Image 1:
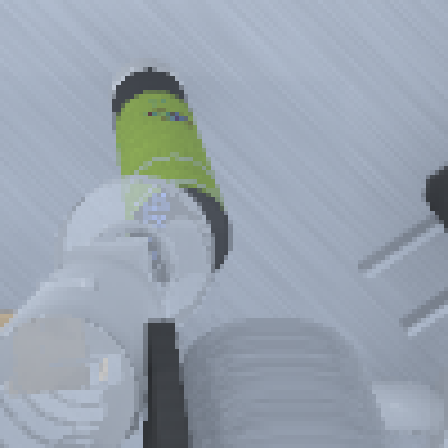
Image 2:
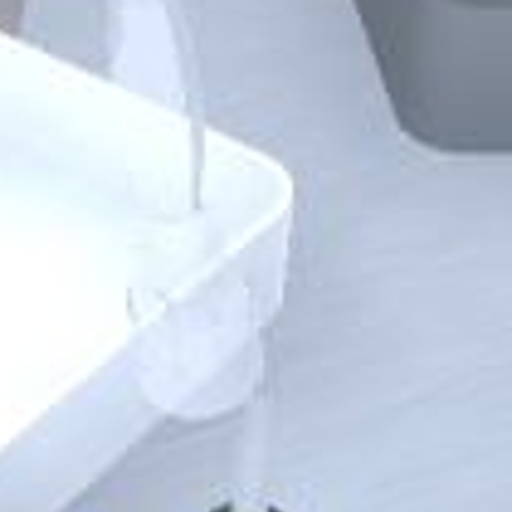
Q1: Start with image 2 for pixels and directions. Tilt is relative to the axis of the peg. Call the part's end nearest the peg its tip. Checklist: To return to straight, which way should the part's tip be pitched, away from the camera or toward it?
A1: The tip should be pitched 2° toward the camera.
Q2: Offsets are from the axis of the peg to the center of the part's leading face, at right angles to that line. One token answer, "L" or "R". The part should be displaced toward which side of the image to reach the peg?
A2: R
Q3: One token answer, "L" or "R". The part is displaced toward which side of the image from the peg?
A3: L
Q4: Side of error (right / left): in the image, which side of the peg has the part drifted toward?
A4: Left
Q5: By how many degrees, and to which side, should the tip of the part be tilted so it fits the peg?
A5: 10° to the left
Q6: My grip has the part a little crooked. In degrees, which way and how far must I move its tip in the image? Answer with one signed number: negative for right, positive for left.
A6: 10°
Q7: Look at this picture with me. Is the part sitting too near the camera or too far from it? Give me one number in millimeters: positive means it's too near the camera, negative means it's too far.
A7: +4.3 mm
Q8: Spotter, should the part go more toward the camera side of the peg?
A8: No
